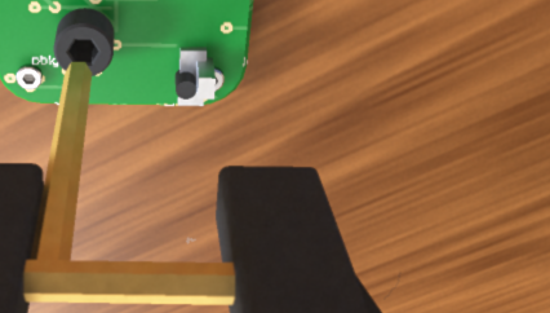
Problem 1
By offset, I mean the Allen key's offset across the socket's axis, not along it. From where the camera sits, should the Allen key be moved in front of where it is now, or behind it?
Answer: behind

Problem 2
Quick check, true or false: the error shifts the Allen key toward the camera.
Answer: True

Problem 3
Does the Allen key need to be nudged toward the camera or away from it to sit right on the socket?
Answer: Away from it

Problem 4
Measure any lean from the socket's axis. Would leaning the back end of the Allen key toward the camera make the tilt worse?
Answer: Yes

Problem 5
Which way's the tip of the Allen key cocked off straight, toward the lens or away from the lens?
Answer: Away

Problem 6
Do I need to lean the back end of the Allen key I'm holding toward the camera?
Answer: No.
